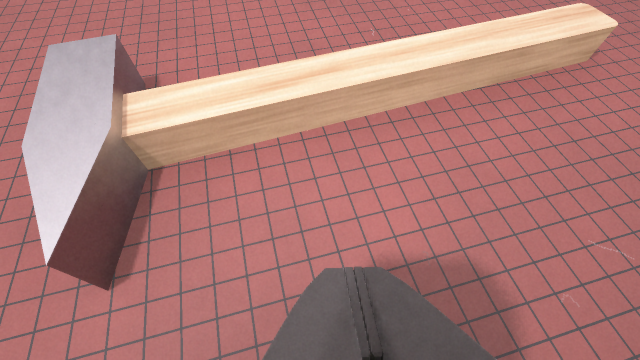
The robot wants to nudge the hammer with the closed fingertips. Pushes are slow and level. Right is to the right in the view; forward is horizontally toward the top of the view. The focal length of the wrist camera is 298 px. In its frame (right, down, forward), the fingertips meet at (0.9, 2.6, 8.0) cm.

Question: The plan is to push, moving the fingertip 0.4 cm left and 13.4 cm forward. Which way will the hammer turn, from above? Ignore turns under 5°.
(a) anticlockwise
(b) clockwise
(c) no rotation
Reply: a

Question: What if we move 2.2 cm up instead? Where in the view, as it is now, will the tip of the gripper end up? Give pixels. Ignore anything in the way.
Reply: (363, 244)
